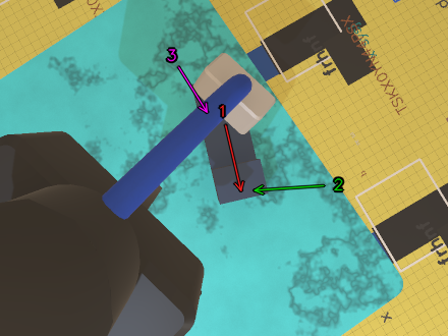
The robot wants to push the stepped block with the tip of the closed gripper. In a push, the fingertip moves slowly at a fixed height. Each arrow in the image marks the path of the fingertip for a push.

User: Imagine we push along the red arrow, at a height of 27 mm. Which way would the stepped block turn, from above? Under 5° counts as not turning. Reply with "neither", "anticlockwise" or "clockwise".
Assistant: neither
